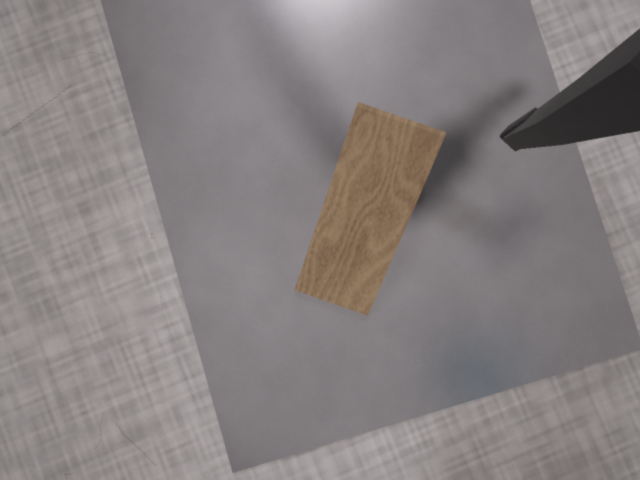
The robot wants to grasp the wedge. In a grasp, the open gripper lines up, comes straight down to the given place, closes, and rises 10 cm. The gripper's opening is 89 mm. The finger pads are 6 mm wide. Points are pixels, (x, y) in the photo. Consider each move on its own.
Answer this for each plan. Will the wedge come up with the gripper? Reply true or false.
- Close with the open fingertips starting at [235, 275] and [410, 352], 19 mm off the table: false
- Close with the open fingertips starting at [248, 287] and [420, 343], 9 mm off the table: false
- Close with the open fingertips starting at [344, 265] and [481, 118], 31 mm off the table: false
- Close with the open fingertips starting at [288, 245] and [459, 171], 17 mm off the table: false
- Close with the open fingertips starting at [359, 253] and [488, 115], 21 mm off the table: false
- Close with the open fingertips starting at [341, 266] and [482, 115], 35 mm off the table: false
